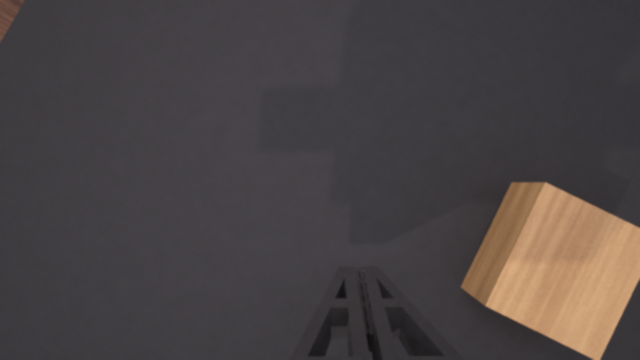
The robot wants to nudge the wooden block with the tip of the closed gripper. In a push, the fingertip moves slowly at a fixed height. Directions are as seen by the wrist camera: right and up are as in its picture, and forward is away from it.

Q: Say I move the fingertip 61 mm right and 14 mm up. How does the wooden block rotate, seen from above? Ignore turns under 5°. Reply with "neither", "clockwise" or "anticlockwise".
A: clockwise
